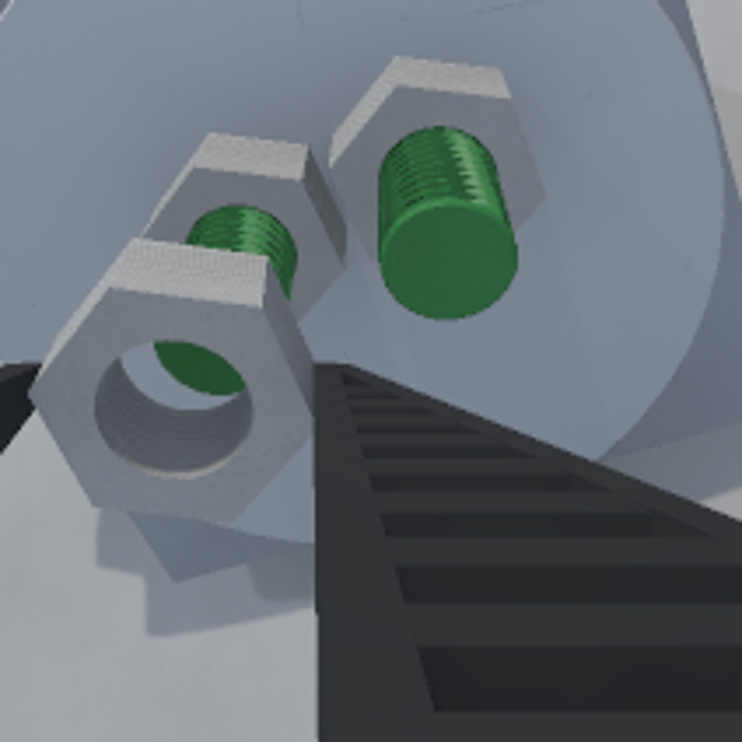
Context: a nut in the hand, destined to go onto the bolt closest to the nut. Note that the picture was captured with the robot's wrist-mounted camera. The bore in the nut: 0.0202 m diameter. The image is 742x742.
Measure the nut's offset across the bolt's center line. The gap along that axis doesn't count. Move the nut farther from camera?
Yes
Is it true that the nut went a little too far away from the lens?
No
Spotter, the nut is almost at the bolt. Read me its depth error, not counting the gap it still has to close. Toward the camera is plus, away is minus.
+2 mm
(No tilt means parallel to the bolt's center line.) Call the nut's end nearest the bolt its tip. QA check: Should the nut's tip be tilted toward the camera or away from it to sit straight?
The tip should be tilted 6° toward the camera.
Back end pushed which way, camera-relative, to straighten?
Away from the camera.
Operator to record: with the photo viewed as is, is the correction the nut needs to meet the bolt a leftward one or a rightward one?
Rightward
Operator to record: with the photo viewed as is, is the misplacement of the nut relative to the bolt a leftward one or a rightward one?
Leftward
